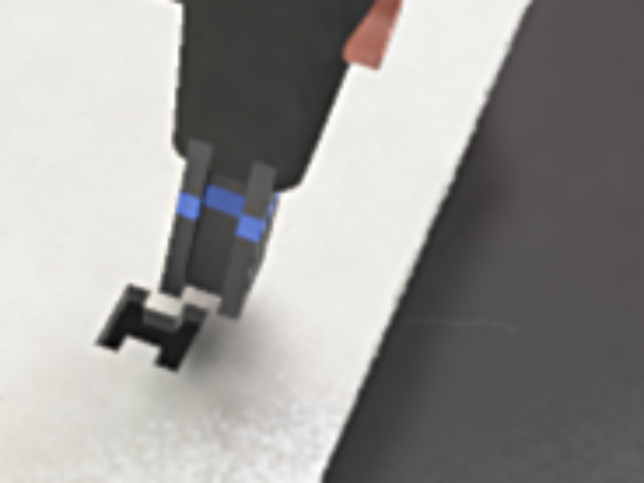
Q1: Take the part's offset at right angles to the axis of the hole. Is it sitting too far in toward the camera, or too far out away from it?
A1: Too far out away from it

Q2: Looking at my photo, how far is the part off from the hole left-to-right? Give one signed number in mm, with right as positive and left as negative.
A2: +5 mm

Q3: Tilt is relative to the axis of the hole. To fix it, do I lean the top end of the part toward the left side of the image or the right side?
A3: Left side

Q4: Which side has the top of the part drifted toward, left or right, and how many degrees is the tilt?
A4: Right, 5°

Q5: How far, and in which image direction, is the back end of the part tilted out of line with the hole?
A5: 5° to the right
